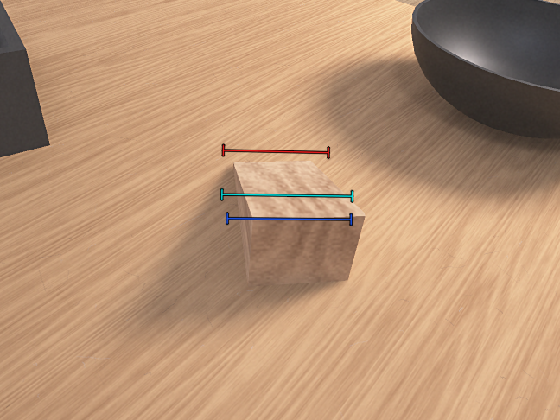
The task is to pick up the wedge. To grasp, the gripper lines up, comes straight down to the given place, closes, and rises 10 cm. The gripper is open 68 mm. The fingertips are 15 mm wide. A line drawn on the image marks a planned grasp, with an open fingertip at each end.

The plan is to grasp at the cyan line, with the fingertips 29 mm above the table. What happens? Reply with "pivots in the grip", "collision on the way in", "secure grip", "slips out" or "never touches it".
secure grip
